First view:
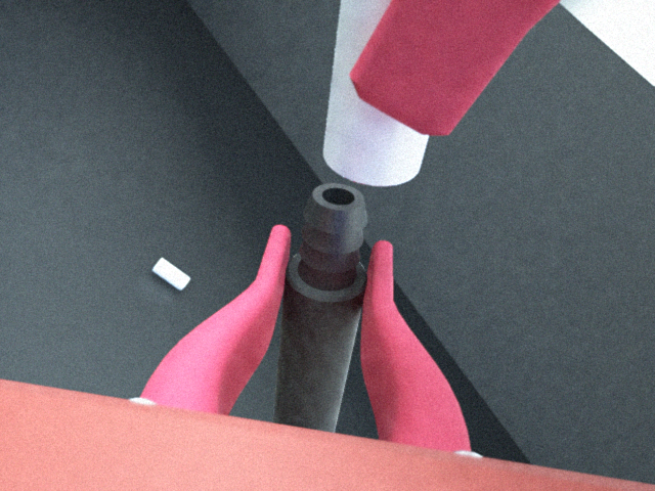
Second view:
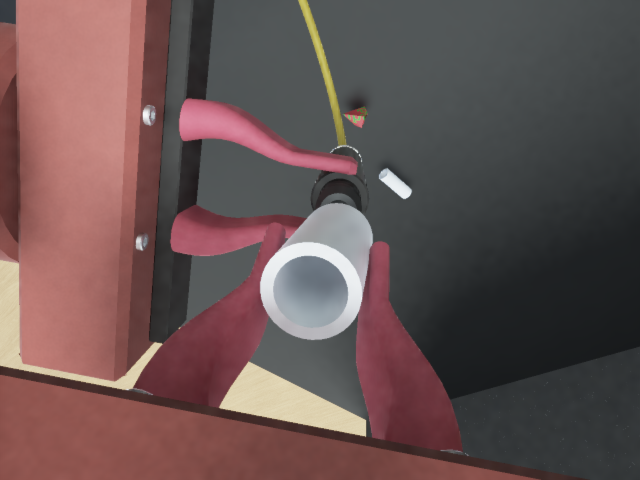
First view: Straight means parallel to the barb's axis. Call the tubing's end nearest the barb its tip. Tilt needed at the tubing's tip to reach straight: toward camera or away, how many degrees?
Toward, 5°

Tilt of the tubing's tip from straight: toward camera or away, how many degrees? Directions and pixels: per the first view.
Away, 5°

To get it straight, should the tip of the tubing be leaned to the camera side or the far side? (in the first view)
Lean it 5° to the camera side.

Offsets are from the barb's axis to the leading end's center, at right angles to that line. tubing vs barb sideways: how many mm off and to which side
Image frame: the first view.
4.8 mm, right

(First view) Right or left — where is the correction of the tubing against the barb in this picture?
Left

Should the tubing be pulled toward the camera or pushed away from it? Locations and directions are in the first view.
pulled

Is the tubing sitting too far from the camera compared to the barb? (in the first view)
Yes
